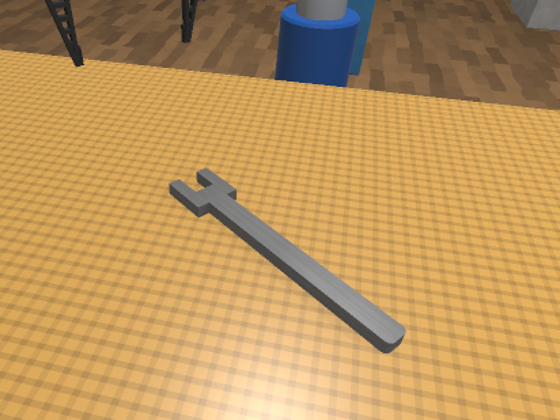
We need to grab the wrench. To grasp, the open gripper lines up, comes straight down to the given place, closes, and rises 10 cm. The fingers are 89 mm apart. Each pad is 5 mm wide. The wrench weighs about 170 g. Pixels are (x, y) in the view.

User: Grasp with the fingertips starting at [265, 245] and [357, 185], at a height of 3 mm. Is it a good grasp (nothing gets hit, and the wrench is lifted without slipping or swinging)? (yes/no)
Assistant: no
